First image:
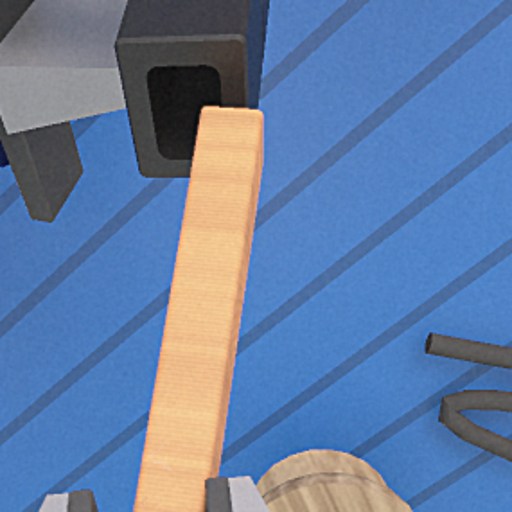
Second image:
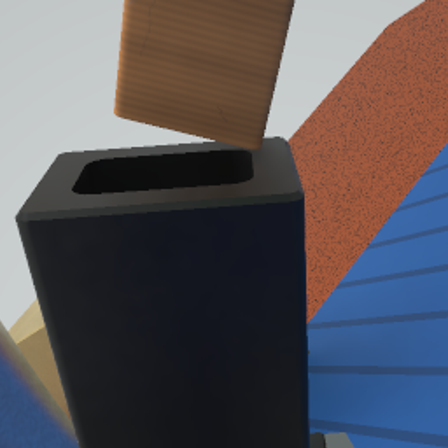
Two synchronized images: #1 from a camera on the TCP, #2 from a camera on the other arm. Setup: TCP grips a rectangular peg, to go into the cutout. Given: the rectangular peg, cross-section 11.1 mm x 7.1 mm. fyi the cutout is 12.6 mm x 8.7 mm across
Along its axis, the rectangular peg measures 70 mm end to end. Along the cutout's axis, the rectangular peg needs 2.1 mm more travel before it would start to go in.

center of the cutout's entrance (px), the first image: (187, 115)
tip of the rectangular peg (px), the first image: (233, 139)
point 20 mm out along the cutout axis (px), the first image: (164, 234)
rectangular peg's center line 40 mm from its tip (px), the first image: (183, 462)
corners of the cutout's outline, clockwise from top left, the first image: (144, 66), (219, 64), (226, 159), (159, 160)
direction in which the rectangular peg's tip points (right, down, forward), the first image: [0.15, -0.96, 0.23]
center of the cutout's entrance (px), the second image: (165, 170)
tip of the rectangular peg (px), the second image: (191, 119)
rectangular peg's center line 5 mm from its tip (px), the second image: (202, 49)
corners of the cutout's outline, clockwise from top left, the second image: (88, 159), (250, 147), (255, 182), (67, 196)
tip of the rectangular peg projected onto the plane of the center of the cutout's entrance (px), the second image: (194, 147)
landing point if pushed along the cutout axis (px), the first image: (235, 128)
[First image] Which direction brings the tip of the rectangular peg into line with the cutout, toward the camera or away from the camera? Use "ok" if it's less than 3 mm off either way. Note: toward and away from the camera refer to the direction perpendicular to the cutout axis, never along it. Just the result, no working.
ok
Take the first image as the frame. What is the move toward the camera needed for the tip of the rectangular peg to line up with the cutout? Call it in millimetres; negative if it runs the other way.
0.6
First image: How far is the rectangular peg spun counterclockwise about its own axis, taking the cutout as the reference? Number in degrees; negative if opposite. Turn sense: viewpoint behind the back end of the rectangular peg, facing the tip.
-2.5
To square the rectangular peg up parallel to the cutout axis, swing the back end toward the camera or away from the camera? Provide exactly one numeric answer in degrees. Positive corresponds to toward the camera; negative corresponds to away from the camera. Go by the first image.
16.9
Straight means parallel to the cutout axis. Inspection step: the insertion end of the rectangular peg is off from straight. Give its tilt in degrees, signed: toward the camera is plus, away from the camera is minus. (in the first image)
16.9°
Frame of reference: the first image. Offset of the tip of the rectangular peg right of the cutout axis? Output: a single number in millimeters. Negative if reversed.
6.0
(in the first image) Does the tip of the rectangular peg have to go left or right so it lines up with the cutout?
left
